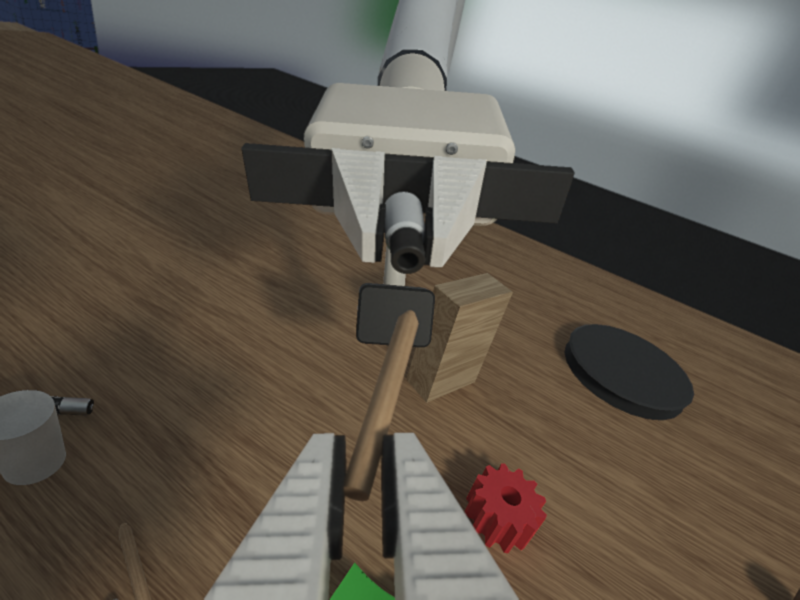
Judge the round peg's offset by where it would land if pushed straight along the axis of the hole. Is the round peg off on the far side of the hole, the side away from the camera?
No
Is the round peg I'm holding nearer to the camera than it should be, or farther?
It's nearer than it should be.
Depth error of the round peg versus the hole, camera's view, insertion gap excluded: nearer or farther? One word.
nearer
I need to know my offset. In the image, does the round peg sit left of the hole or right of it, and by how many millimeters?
Left of it, 1 mm
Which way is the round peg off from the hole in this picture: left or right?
left
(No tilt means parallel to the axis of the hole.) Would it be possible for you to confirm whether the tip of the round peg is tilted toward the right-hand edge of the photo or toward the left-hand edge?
It is tilted toward the right-hand edge.
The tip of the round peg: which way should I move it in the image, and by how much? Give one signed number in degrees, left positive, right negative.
16°
